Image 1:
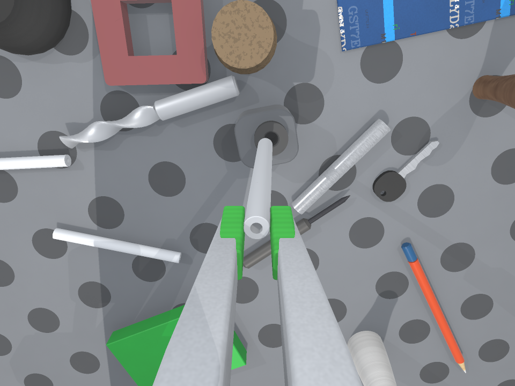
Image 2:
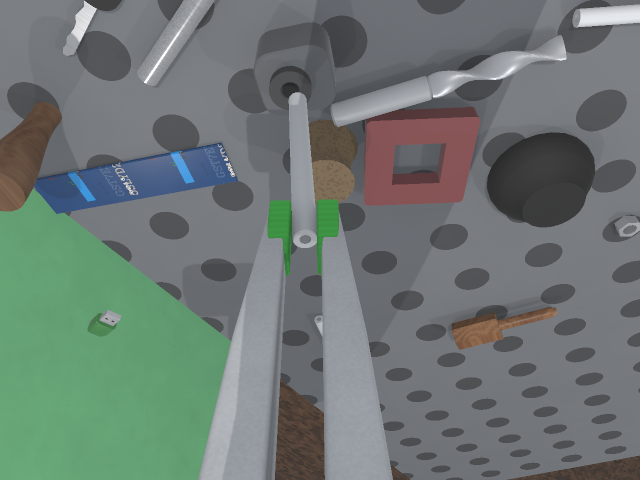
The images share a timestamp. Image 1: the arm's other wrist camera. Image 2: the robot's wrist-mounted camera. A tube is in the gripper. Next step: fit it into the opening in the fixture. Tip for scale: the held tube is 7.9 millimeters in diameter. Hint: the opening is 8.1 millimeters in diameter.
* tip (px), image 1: [265, 145]
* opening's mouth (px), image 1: [271, 139]
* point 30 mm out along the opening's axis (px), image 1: [273, 151]
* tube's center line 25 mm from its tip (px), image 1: [263, 159]
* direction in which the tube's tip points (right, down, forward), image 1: [0.05, -0.40, 0.91]
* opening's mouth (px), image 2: [290, 91]
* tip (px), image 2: [297, 100]
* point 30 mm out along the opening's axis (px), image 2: [288, 127]
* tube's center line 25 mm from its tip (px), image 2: [299, 129]
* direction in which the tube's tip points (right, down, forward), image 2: [-0.06, -0.68, 0.73]
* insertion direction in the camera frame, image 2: [-0.01, -0.72, 0.70]
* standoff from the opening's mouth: 10.3 mm
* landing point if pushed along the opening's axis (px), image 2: [298, 88]
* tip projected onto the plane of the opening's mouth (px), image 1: [264, 141]
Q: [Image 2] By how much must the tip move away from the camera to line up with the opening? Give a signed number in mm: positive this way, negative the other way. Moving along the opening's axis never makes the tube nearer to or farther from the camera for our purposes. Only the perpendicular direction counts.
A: 1.5
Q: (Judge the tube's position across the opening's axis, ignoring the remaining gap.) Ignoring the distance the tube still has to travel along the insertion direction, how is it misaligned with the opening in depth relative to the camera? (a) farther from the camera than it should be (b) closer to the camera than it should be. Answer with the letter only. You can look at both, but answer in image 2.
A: b
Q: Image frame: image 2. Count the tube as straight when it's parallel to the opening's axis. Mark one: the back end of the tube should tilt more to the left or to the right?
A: left
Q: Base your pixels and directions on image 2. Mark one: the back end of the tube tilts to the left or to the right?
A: right
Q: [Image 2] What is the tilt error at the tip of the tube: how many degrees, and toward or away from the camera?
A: 3° away from the camera
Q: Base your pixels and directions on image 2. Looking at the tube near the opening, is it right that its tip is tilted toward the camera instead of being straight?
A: No
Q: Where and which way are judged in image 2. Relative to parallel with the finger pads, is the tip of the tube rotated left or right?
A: left
